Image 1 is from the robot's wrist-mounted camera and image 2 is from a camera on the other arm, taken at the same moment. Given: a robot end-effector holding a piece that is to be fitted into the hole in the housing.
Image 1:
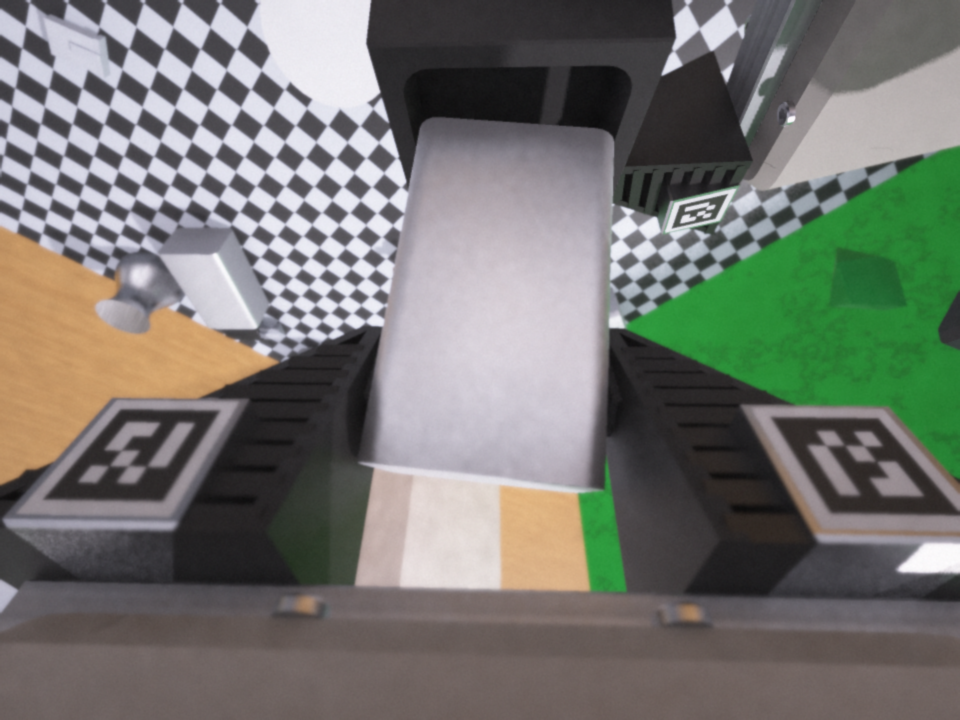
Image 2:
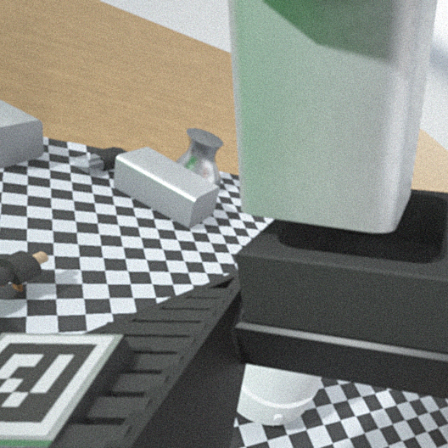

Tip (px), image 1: [513, 176]
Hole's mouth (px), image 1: [514, 138]
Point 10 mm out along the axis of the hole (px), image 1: [514, 181]
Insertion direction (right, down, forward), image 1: [0.02, -0.96, 0.27]
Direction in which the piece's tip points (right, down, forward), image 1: [0.11, -0.95, 0.29]
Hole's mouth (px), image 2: [373, 216]
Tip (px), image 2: [337, 201]
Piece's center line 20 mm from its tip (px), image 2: [343, 94]
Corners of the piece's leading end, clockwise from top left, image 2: [232, 213], [302, 179], [411, 193], [392, 236]
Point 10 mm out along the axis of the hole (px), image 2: [376, 168]
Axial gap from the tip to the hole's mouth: 2.5 mm
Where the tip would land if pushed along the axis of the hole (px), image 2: [337, 212]
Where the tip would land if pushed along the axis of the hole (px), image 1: [513, 166]
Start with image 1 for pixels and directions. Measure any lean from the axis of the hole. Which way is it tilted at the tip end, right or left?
right
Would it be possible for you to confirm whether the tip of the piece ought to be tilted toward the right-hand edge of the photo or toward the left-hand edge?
It ought to be tilted toward the left-hand edge.
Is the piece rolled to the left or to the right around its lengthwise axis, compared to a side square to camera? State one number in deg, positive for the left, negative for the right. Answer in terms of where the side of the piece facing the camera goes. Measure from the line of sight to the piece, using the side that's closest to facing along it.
1
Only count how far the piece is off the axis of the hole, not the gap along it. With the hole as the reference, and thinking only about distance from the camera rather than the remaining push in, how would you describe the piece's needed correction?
Closer to the camera
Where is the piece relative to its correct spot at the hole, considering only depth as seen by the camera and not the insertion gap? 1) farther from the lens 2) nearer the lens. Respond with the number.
1
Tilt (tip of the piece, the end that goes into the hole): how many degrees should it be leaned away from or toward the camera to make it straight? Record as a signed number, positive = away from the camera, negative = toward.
-2°
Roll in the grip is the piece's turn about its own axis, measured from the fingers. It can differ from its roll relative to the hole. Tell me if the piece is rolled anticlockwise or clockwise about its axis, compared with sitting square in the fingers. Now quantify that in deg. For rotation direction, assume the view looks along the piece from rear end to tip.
0°
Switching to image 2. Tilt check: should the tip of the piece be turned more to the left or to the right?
right
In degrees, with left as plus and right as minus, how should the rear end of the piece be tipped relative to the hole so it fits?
+3°
